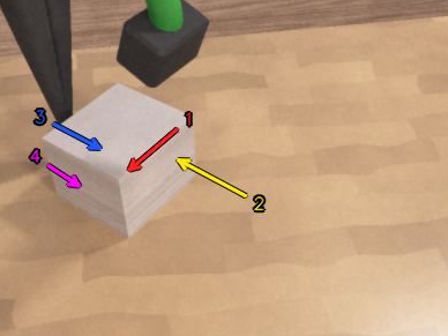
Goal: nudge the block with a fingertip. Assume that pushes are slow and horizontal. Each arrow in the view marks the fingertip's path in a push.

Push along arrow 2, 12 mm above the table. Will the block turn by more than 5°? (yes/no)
yes
